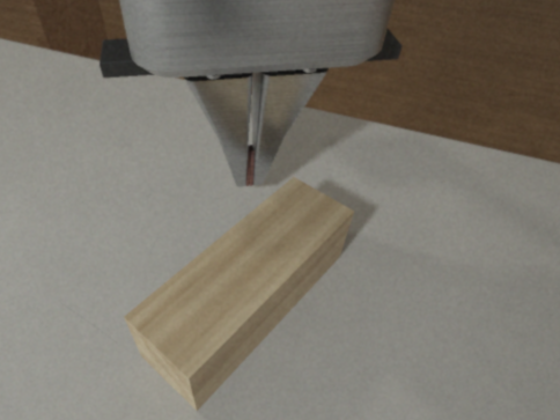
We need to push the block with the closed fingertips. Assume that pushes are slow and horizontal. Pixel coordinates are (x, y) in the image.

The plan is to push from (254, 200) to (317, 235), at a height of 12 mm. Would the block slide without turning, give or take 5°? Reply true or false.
false
